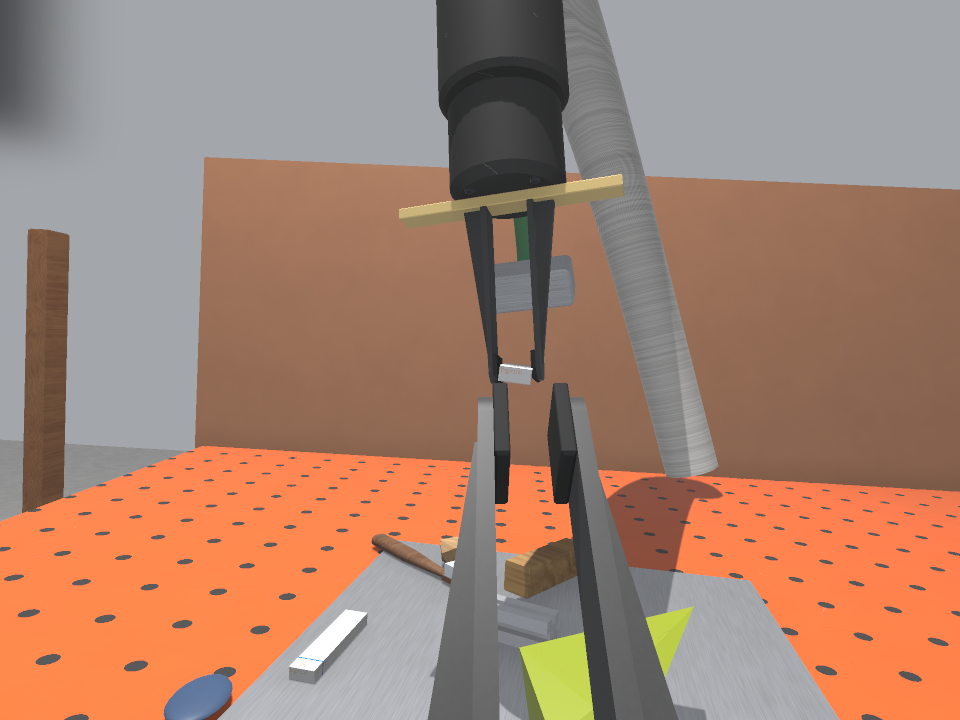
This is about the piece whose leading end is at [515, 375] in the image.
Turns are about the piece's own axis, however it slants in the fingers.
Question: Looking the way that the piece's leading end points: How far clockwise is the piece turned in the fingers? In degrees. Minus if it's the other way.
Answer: -13

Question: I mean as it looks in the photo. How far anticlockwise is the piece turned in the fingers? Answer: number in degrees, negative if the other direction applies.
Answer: -13
